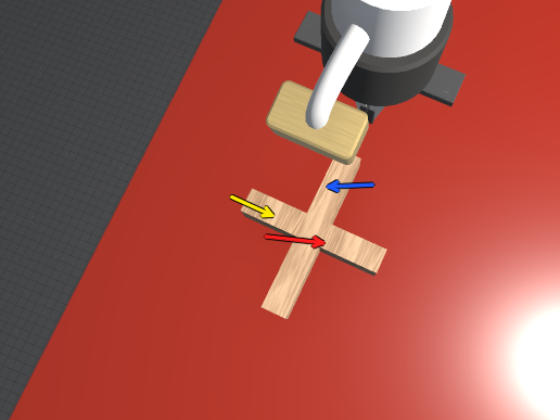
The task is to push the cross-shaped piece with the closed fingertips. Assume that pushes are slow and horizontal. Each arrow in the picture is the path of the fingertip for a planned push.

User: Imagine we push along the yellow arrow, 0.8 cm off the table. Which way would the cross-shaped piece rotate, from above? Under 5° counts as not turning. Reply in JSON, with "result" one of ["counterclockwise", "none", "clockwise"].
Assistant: {"result": "none"}
